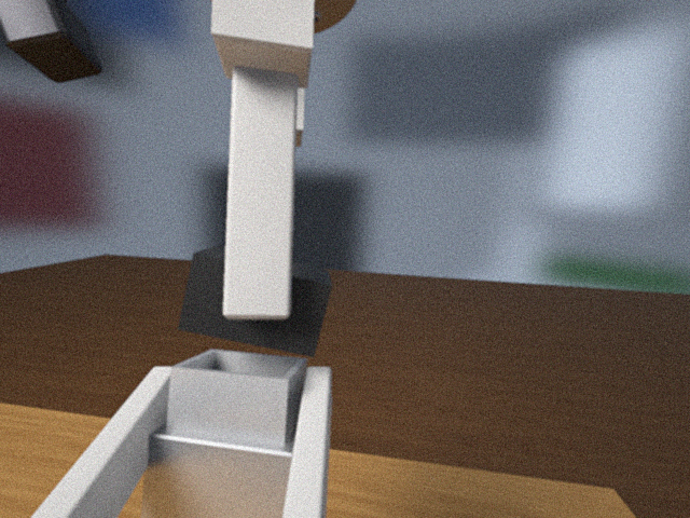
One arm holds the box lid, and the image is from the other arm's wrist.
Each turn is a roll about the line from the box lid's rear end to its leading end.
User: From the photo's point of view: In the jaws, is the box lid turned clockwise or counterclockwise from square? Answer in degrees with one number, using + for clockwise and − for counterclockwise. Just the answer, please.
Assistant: 2
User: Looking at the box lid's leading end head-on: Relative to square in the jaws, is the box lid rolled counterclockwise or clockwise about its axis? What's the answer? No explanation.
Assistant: counterclockwise
